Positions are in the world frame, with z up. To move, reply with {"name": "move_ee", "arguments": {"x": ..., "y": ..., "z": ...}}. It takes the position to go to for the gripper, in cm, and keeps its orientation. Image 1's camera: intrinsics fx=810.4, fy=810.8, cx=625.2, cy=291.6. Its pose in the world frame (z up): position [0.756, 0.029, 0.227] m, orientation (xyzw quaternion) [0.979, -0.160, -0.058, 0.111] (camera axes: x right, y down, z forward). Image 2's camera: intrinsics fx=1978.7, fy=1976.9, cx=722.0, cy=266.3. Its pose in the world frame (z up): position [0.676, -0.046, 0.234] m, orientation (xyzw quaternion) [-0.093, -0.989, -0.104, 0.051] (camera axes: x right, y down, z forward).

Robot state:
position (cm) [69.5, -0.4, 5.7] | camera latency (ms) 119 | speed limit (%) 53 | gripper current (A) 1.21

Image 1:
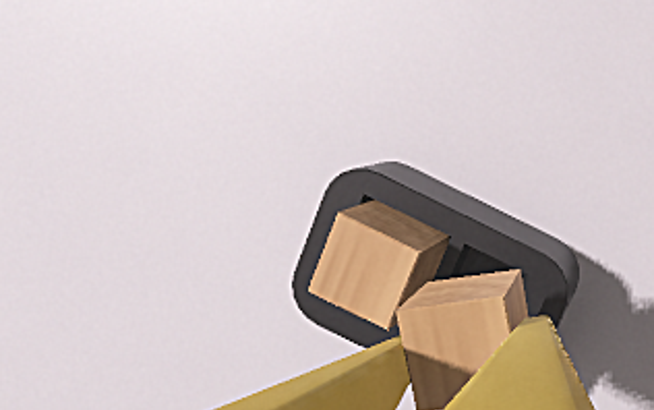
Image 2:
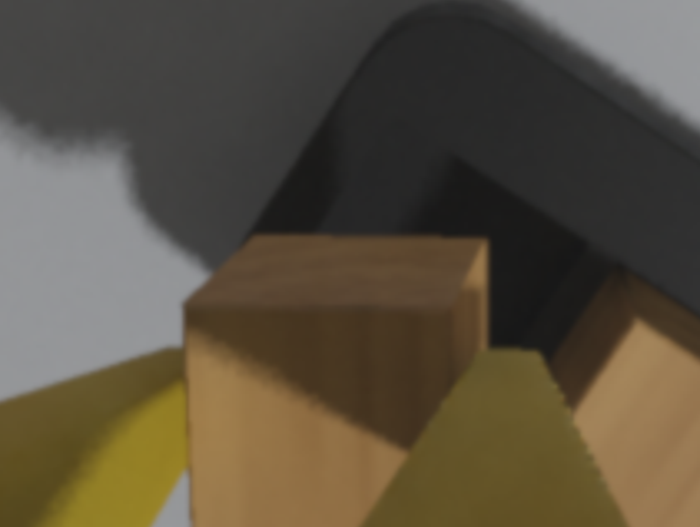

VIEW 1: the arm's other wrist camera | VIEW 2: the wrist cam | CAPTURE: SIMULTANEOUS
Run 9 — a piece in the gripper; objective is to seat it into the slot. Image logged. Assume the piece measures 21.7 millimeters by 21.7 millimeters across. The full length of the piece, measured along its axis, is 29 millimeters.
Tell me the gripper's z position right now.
5.7
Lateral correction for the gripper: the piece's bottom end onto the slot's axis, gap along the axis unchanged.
{"name": "move_ee", "arguments": {"x": 69.0, "y": -0.5, "z": 5.7}}
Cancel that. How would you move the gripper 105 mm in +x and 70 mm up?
{"name": "move_ee", "arguments": {"x": 80.0, "y": -0.4, "z": 12.7}}
